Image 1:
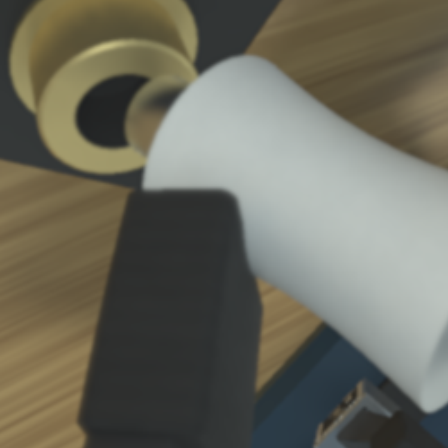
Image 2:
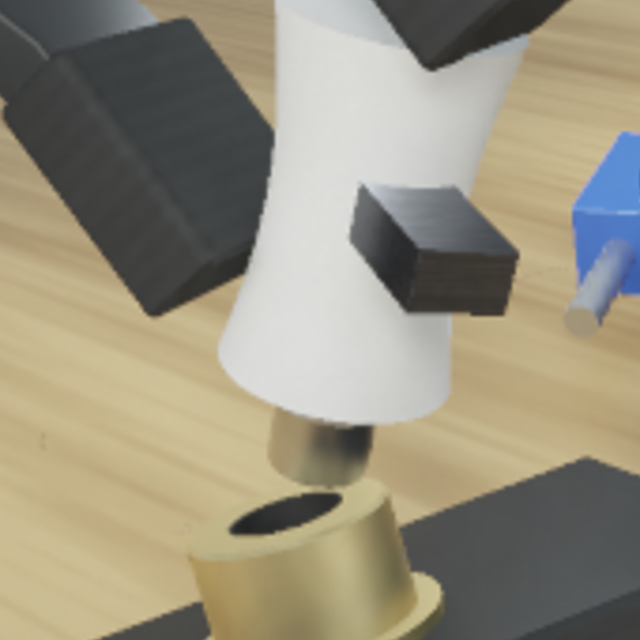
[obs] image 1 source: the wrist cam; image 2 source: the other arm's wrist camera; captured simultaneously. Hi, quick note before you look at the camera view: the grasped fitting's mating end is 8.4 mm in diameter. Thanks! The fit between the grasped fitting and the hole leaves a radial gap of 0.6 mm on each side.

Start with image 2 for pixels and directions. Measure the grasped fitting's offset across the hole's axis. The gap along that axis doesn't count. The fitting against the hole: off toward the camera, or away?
toward the camera

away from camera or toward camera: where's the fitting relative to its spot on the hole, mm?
toward camera, 0.7 mm

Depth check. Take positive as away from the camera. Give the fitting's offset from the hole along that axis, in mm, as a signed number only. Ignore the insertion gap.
-0.7

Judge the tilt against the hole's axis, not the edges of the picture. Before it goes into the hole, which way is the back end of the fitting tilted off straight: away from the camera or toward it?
The back end is tilted 17.8° toward the camera.

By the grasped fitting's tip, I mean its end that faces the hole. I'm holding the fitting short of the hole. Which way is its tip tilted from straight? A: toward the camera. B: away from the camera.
B

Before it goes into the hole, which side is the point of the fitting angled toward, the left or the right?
It's angled toward the left.

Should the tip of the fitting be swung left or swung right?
It should be swung right.

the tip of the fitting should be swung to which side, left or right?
right

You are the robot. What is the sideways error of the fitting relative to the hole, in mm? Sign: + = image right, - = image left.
+3.6 mm

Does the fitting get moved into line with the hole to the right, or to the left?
left
